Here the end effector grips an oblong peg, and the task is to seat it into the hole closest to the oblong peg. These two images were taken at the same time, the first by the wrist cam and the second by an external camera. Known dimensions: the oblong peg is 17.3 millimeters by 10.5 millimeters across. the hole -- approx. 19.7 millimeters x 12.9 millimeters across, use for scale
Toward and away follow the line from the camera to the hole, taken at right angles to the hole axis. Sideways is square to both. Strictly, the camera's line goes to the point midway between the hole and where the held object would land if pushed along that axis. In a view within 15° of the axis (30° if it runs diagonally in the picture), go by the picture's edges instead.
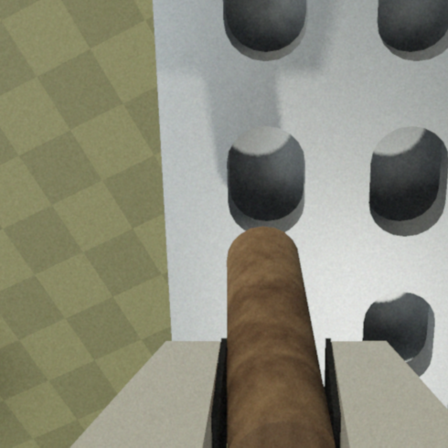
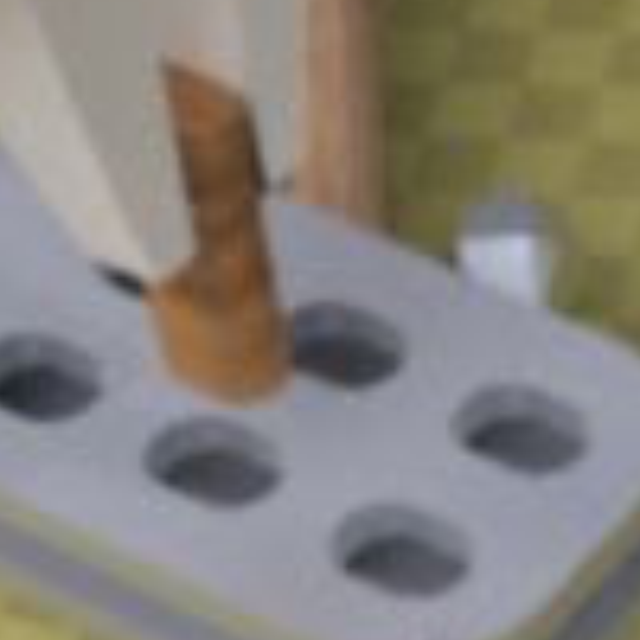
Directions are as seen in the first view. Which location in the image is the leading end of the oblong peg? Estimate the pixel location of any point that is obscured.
(263,279)
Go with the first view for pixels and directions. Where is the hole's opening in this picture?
(266,183)
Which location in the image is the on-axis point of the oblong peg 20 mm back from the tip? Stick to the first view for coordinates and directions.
(270,355)
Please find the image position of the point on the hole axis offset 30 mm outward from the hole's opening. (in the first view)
(263,269)
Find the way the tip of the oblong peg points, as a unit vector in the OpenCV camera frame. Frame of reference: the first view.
[-0.06, -0.36, 0.93]
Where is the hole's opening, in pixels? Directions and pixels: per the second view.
(216,461)
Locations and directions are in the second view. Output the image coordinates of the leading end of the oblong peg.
(228,369)
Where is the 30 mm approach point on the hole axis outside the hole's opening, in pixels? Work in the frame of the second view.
(173,292)
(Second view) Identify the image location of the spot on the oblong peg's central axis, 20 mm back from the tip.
(203,246)
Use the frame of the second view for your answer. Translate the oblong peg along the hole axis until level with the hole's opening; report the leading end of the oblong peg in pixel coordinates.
(256,482)
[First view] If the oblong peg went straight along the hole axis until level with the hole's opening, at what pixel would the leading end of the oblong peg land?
(264,220)
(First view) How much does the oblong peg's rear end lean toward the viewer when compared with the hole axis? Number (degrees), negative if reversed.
+1
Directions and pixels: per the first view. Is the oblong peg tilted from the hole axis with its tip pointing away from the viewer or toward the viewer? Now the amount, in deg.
1° away
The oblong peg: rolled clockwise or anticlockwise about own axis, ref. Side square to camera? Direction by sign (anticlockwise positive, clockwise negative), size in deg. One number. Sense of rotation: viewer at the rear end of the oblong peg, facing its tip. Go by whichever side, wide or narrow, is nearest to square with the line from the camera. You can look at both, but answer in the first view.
-4
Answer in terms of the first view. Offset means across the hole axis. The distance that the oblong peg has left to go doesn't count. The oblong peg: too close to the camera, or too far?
Too far
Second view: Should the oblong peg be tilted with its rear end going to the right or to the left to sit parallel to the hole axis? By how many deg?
2° left
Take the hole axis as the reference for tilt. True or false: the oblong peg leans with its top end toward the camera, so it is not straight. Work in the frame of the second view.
False
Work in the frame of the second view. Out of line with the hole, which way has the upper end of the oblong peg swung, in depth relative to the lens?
Away from the lens
